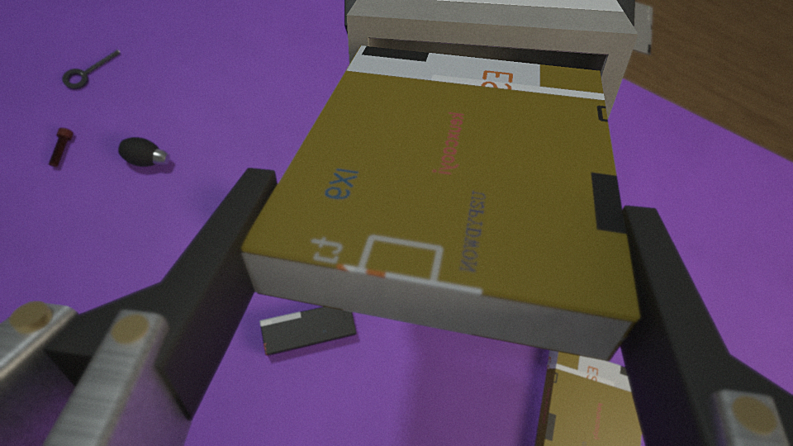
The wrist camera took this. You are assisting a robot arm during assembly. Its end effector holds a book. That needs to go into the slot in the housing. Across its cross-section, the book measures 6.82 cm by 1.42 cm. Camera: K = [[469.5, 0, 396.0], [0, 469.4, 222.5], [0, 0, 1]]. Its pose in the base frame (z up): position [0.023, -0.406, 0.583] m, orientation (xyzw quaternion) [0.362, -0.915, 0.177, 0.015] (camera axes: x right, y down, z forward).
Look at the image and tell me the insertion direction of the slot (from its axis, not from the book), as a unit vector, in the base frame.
[0.41, -0.79, -0.46]

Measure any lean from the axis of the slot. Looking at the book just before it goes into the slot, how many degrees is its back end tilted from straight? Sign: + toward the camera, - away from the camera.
-3.7°

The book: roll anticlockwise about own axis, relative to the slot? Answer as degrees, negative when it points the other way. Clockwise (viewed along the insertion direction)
-0.1

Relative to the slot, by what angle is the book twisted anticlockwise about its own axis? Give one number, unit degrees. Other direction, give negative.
-0.1

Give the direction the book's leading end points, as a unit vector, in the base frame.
[0.38, -0.84, -0.38]

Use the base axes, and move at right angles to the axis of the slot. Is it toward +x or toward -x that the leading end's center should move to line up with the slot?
-x

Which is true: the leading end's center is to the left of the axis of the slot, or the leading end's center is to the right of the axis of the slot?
left

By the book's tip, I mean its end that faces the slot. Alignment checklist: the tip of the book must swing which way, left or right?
left

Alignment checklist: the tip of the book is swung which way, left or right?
right

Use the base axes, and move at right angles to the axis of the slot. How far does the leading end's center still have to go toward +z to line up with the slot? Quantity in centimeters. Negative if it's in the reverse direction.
0.05

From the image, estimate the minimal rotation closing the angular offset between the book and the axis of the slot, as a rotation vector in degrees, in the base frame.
[5, 1, 3]

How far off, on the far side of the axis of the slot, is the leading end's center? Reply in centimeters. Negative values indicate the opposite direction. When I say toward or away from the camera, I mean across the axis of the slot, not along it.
-0.02

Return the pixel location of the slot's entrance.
(481, 72)

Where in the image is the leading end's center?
(473, 79)

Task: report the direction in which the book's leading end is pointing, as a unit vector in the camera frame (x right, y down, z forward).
[0.22, -0.70, 0.68]

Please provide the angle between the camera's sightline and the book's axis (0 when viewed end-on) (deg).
28.7

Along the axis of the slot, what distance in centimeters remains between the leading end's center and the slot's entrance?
0.56 cm

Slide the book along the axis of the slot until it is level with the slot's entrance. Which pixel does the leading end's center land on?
(473, 71)

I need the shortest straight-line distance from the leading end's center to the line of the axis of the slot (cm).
0.24
